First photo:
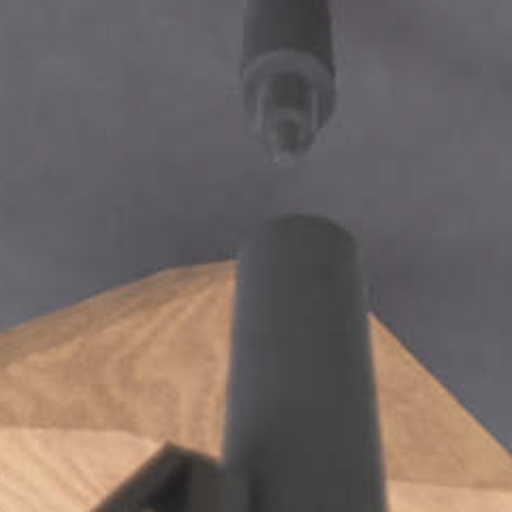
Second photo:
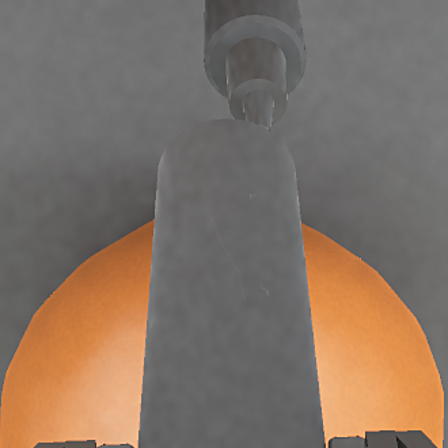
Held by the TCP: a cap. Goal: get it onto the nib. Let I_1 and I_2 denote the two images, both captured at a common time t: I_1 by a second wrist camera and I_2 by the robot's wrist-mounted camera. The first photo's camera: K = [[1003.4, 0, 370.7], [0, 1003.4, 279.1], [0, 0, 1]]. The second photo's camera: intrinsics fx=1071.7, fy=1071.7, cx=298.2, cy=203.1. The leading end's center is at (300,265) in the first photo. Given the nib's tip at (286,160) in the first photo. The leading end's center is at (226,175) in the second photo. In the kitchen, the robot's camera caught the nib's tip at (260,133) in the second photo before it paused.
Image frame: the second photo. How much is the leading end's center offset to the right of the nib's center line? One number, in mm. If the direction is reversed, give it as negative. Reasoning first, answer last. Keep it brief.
Leading end at (226,175), nib at (260,133)
Gap along the axis ≈ 11.5 mm
Pushed straight on, it lands at (225,104)
Its miss has a component of 33.2 px to the left
Scale that way ≈ 10.8 px/mm
Offset = 33.2 / 10.8 = 3.1 mm
So: -3.1
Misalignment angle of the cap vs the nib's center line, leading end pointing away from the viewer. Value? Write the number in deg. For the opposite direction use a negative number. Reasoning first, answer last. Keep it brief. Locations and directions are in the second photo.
If it were straight, the cap would be seen about 35° from end-on
It's seen about 35° from end-on
Its tail end leans 35 - 35 = 0°
So: 0
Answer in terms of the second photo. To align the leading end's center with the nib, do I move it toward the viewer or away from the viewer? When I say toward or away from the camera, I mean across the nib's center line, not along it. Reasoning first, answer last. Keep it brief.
The second photo: leading end at (226,175), nib at (260,133)
The first photo: leading end at (300,265), nib at (286,160)
Let g be the gap along the axis, d the offset away from the second photo's camera, and s the offset to the right in the second photo
s ≈ -3.1 mm
In the second photo it looks 3.3 mm out along the axis: 0.54 g + 0.84 d + 0.02 s = 3.3
In the first photo it looks 9.4 mm out along the axis: 0.49 g - 0.78 d - 0.39 s = 9.4
Solving: g = 11.4 mm, d = -3.3 mm
So: Away
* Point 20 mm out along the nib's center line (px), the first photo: (285,283)
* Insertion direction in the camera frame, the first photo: [-0.06, -0.59, 0.81]
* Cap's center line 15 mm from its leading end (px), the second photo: (229,294)
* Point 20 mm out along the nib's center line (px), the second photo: (269,269)
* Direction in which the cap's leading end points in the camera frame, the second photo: [-0.06, -0.59, 0.81]
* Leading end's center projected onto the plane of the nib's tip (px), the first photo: (299,198)
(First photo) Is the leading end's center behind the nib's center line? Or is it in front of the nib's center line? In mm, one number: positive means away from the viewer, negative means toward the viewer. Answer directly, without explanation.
4.3
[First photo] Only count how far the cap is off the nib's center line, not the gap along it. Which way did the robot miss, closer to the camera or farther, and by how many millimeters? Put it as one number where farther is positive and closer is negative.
+4.3 mm
